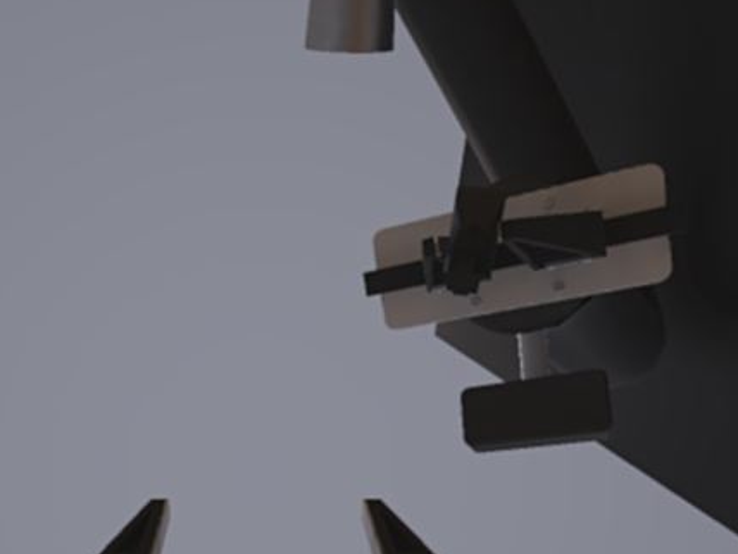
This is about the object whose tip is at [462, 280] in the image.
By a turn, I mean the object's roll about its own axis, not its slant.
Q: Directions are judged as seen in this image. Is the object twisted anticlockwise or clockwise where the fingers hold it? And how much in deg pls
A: clockwise, 19°
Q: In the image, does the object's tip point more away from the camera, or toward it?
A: toward
